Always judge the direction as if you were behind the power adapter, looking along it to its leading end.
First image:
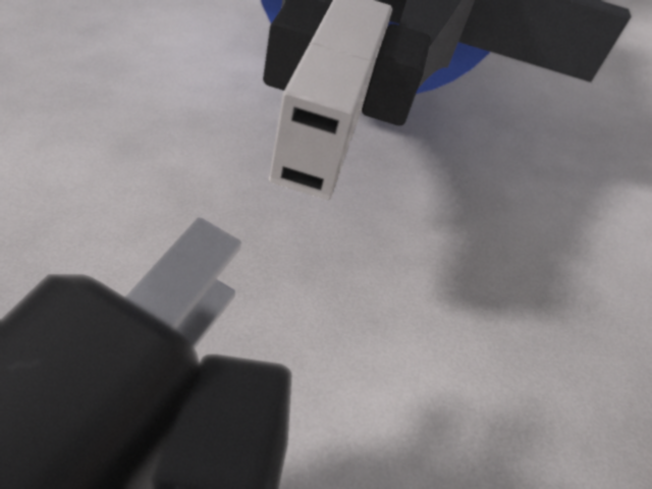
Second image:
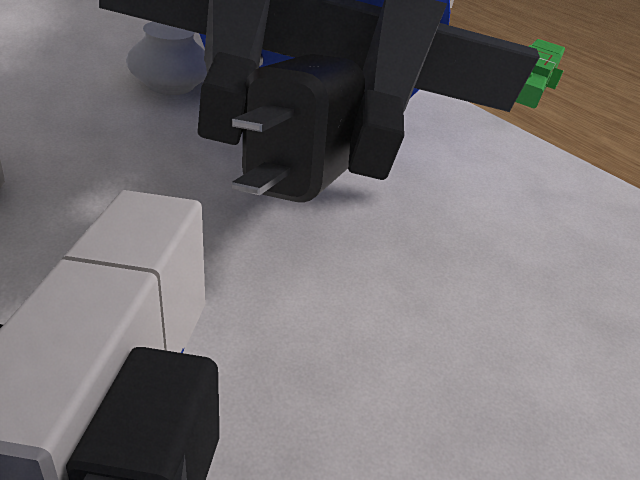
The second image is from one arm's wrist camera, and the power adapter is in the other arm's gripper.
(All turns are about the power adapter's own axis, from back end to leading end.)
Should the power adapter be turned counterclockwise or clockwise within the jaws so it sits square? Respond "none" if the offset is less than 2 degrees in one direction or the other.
Counterclockwise
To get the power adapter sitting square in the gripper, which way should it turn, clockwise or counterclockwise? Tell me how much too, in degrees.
Counterclockwise, 10 degrees
